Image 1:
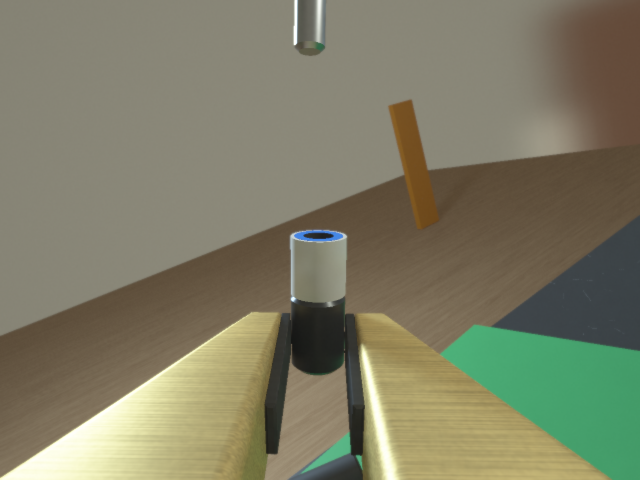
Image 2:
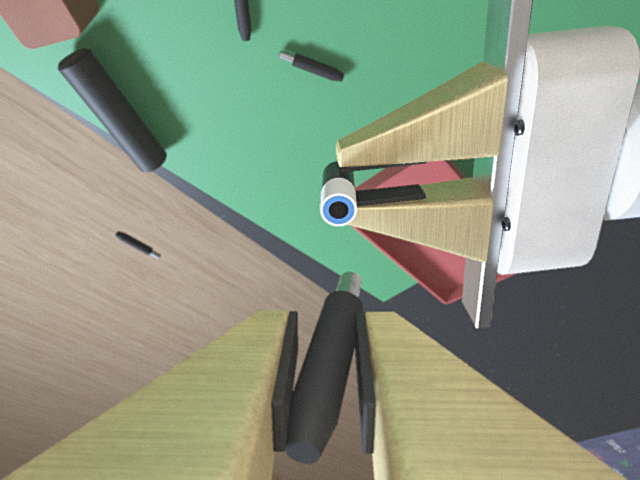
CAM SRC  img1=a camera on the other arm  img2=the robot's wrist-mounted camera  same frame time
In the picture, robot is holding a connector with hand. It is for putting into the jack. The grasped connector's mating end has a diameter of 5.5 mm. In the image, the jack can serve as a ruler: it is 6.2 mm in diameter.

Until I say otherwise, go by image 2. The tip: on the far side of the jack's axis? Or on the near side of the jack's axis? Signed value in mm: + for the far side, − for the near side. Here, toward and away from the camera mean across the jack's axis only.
1.7

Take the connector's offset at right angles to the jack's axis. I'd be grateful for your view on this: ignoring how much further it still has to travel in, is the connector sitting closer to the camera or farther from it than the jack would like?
farther

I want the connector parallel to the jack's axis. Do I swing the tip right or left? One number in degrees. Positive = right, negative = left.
-11

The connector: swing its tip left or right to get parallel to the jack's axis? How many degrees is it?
11 degrees left

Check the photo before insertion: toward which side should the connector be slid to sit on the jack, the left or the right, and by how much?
The left, 2.9 mm

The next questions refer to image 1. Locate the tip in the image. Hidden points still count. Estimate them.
(309, 51)

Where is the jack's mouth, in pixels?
(318, 235)

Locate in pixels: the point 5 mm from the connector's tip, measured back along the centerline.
(310, 23)

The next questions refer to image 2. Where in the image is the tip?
(351, 278)

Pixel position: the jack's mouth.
(338, 210)

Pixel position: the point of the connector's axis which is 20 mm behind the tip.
(335, 333)

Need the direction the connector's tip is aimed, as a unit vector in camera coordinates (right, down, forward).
[0.22, -0.50, 0.84]

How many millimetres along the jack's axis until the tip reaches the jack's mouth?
34.1 mm

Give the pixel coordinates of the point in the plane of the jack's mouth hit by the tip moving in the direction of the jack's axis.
(348, 214)

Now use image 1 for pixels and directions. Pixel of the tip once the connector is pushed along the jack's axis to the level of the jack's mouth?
(308, 238)

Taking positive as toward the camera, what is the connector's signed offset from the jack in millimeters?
+2.8 mm

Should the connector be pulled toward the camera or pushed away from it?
pushed

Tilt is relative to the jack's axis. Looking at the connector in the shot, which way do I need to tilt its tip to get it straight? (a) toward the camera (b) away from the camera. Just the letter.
b

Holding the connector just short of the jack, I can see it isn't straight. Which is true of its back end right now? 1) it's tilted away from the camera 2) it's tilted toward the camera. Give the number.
1
